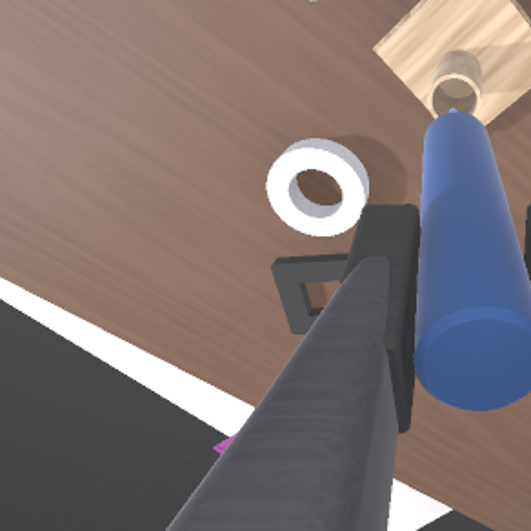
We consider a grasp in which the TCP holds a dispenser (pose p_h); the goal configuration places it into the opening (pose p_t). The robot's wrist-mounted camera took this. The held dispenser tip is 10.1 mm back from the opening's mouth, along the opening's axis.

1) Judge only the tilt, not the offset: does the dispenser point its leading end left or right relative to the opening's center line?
Left
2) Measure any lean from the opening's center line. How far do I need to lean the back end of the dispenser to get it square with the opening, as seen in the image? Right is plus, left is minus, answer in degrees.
-4°
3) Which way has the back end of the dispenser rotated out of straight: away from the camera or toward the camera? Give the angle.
Toward the camera, 2°
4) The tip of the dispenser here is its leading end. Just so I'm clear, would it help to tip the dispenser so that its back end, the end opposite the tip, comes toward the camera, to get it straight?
No
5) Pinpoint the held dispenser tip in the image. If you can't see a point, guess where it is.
[452, 111]
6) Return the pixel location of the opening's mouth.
[454, 101]
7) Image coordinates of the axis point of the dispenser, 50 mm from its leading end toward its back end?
[460, 178]
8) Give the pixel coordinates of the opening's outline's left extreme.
[431, 97]
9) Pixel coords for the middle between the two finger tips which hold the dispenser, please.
[473, 244]
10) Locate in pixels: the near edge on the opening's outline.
[458, 78]
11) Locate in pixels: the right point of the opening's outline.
[476, 105]
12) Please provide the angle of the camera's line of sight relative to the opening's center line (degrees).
16°
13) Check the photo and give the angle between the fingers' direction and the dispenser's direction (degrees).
8°
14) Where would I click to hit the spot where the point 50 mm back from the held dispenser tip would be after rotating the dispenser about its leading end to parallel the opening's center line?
[441, 184]
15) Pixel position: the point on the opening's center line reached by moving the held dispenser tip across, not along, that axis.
[452, 111]
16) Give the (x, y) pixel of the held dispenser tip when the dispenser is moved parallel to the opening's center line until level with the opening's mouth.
[454, 101]
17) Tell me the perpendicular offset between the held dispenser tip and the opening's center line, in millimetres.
0.1 mm
